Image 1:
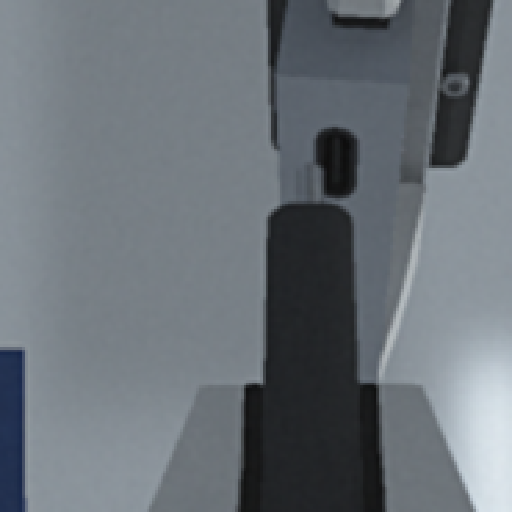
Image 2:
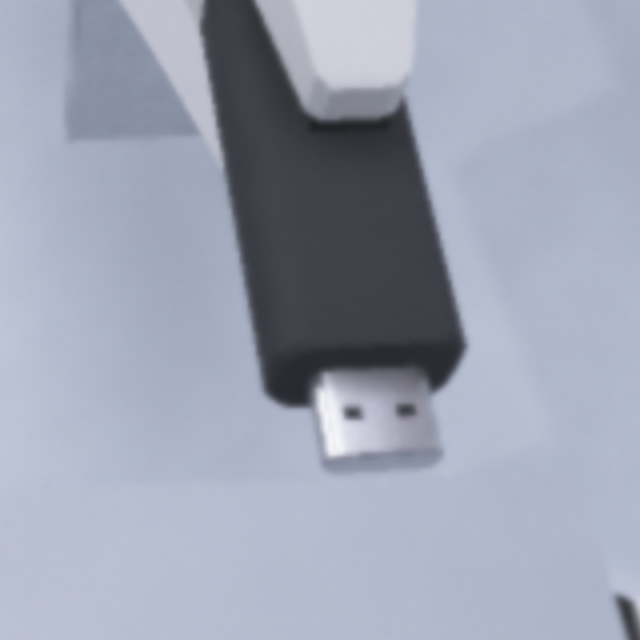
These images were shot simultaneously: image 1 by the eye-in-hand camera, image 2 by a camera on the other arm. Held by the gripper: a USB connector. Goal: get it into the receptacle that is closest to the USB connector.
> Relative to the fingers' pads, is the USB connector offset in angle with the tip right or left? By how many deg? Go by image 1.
0.0°

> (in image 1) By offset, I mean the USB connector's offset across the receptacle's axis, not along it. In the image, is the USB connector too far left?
Yes

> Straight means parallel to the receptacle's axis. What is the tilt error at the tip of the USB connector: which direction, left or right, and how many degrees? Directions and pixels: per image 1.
Left, 6.3°

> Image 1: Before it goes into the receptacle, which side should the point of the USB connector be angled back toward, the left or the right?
It should be angled back toward the right.

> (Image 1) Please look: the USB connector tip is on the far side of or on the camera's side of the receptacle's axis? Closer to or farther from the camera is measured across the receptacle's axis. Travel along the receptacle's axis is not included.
camera's side
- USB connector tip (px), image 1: (309, 191)
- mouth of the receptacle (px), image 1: (335, 164)
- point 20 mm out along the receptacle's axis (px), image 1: (317, 312)
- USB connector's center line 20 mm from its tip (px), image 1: (310, 358)
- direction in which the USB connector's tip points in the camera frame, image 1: [-0.01, -0.86, 0.51]
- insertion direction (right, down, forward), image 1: [0.10, -0.84, 0.54]
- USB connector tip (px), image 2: (383, 464)
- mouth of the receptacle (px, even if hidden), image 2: (361, 540)
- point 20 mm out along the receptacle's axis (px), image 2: (313, 301)
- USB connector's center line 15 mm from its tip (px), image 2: (345, 281)
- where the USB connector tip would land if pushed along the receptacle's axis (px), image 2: (403, 555)
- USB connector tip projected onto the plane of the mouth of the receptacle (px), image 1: (317, 140)

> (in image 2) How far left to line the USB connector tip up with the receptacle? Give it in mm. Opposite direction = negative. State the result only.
2.4

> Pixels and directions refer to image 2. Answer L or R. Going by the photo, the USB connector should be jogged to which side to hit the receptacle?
L
